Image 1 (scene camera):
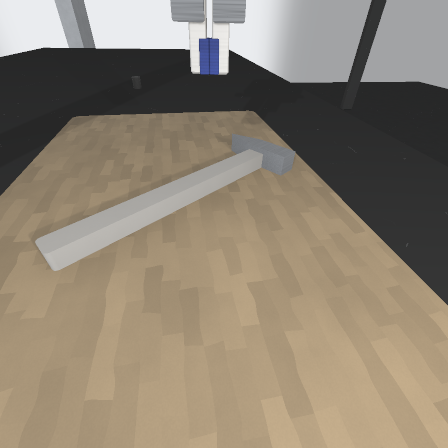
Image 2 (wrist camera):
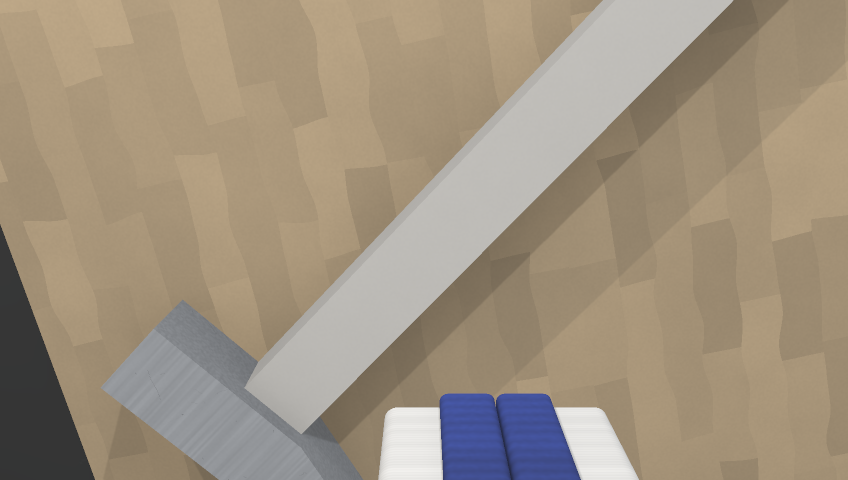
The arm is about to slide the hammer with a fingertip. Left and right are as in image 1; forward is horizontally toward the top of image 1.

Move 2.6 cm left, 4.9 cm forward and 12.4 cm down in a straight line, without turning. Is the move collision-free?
No.
